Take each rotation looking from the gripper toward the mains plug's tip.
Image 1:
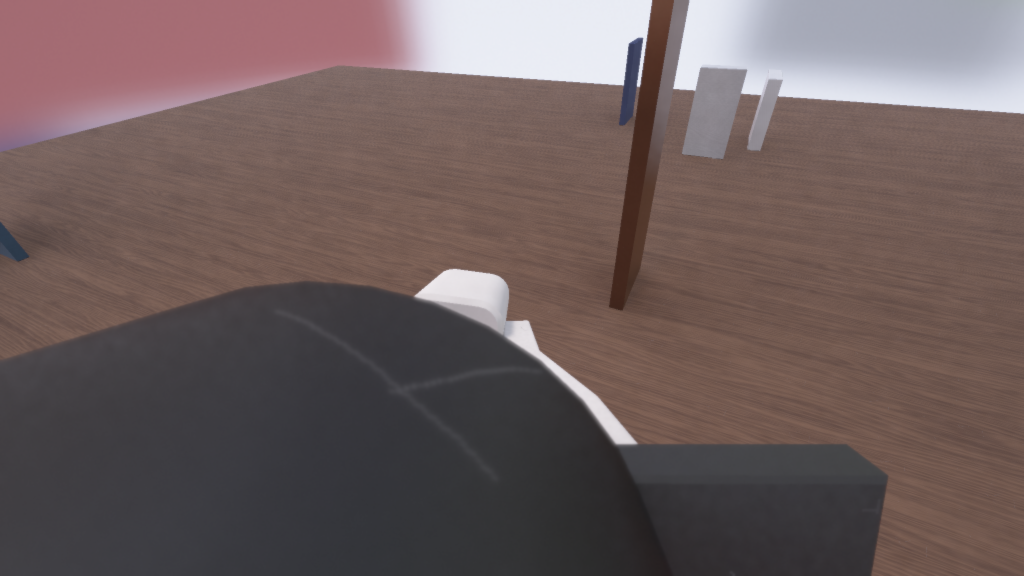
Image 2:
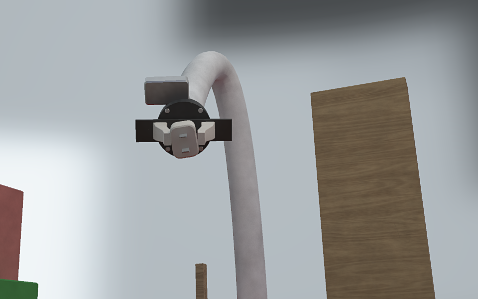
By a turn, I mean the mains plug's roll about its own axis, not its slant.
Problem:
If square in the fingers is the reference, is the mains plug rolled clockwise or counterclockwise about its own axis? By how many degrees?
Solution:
9° clockwise
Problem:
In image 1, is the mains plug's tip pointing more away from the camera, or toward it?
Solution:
away
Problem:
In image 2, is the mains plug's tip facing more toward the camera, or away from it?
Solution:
toward
